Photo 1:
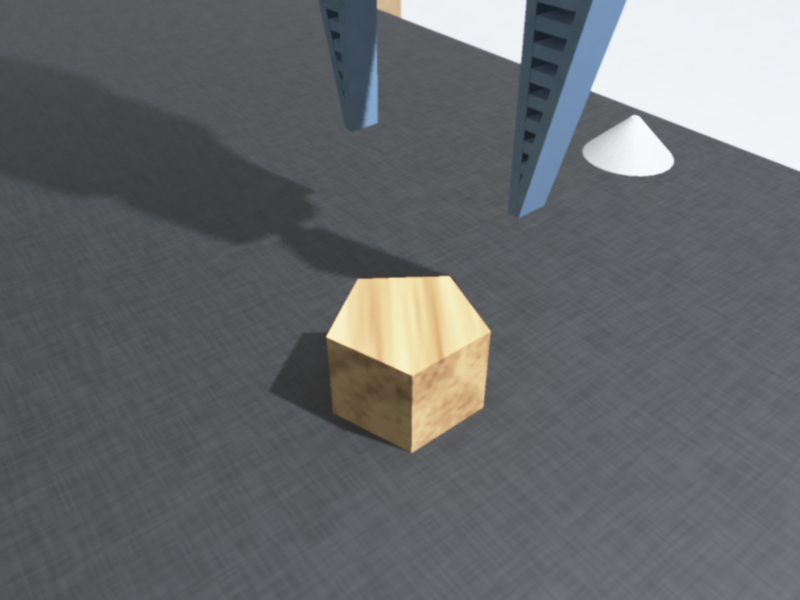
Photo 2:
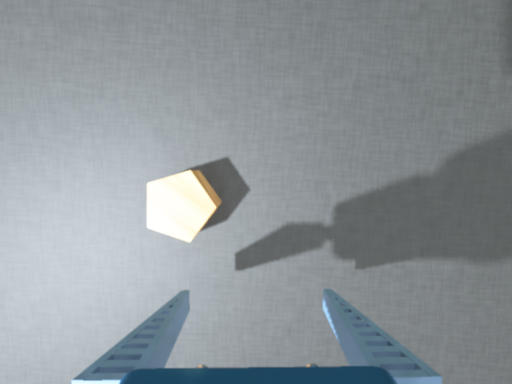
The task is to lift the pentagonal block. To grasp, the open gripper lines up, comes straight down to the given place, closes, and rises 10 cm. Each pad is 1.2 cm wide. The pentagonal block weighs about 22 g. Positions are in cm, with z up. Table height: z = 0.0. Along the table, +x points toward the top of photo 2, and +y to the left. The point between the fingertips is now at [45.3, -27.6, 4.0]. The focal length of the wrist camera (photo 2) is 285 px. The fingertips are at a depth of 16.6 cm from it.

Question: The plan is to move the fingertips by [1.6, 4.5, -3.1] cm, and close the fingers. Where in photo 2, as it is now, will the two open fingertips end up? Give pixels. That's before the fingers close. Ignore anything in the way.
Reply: [133, 256] and [247, 255]

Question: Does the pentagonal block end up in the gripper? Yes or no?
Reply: No
